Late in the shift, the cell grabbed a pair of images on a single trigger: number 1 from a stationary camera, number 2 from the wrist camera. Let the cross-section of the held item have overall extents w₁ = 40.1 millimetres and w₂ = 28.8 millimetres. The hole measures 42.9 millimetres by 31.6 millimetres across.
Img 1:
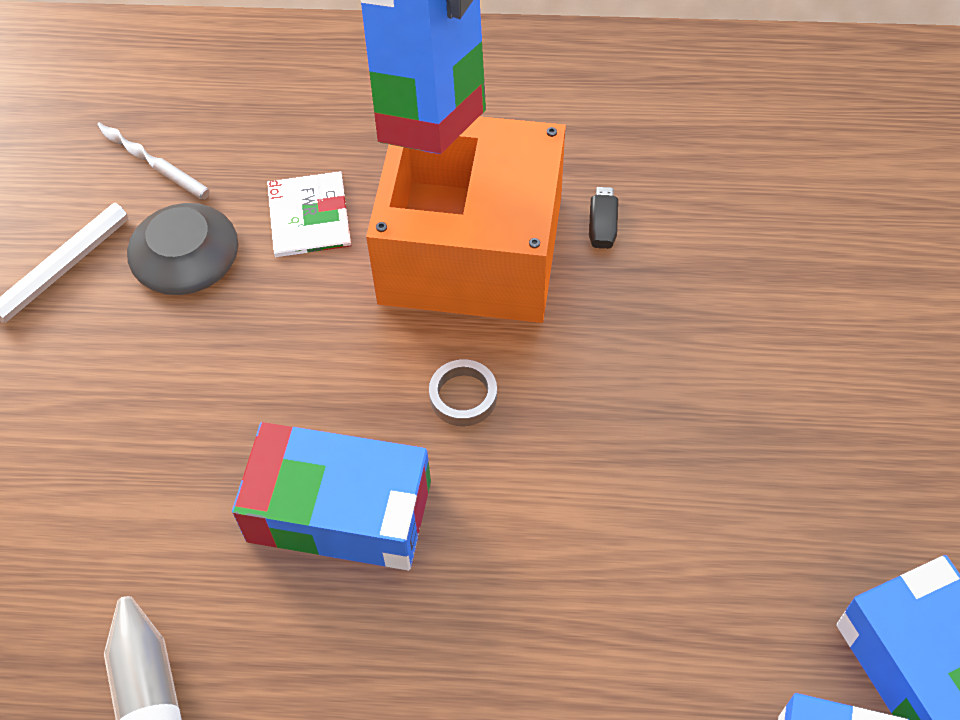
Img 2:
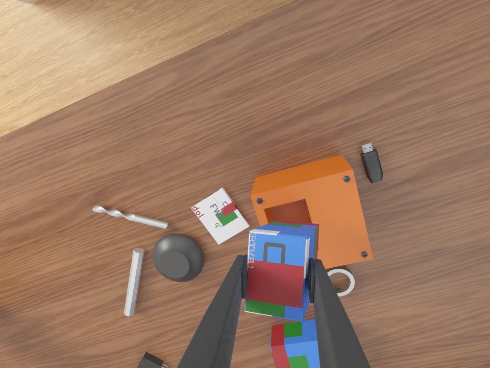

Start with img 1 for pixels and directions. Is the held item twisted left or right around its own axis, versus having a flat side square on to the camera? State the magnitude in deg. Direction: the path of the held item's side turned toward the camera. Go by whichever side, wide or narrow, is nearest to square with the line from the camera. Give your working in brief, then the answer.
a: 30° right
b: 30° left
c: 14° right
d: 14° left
Across its leading end, its midline runs from (403, 122) to (462, 132)
Square to the camera, that would run from (399, 130) to (466, 124)
So it's rolled about 30° left
So: b
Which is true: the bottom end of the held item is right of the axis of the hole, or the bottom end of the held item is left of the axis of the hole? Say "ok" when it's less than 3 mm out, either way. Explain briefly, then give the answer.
Leading end at (432, 127), hole at (434, 171)
Gap along the axis ≈ 30.8 mm
Pushed straight in, it lands at (436, 176)
Its miss has a component of 1.9 px right
Scale that way ≈ 2.33 px/mm
Offset = 1.9 / 2.33 = 0.8 mm
So: ok
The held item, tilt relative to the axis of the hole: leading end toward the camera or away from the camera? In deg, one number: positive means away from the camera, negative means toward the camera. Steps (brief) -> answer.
If it were straight, the held item would be seen about 42° from end-on
It's seen about 63° from end-on
Its rear end leans 63 - 42 = 21° away from the camera, so its leading end points toward the camera
So: -21
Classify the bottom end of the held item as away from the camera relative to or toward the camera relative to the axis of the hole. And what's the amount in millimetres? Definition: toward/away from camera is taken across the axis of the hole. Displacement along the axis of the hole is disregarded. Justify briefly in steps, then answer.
Img 1: leading end at (432, 127), hole at (434, 171)
Img 2: leading end at (295, 251), hole at (291, 229)
Let g be the gap along the axis, d the offset away from img 1's camera, and s the offset to the right in img 1
s ≈ 0.8 mm
In img 1 it looks 17.9 mm out along the axis: 0.65 g + 0.76 d = 17.9
In img 2 it looks 14.7 mm out along the axis: 0.41 g - 0.82 d - 0.39 s = 14.7
Solving: g = 30.9 mm, d = -2.9 mm
So: Toward, 2.9 mm
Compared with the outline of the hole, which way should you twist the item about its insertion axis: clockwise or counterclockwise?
Twist it counterclockwise.
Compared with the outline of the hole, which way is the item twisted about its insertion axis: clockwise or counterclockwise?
It's twisted clockwise.
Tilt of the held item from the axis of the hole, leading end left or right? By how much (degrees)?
Right, 1°
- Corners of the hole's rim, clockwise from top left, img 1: (407, 131), (478, 137), (463, 214), (389, 207)
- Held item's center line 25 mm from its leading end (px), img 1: (427, 69)
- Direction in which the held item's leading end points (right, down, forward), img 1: [0.06, 0.79, 0.61]
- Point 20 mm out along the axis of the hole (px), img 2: (292, 241)
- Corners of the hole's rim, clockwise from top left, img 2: (263, 208), (305, 198), (319, 250), (279, 258)
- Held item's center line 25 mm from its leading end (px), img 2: (289, 258)
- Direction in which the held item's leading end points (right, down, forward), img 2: [0.28, 0.02, 0.96]
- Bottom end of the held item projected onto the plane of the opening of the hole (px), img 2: (294, 232)
